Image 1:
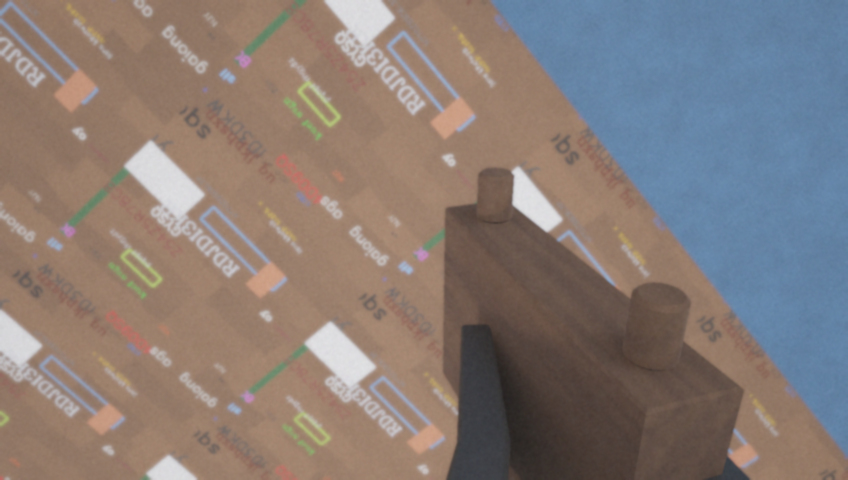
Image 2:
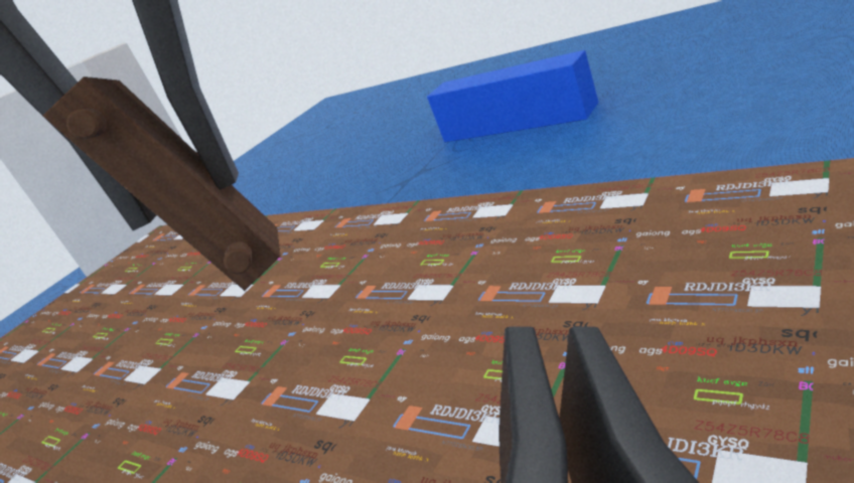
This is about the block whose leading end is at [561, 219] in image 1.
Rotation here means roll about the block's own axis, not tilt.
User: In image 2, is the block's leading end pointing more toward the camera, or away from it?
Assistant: toward

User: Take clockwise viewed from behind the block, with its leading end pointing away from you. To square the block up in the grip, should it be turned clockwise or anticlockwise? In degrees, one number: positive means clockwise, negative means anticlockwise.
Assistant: -19
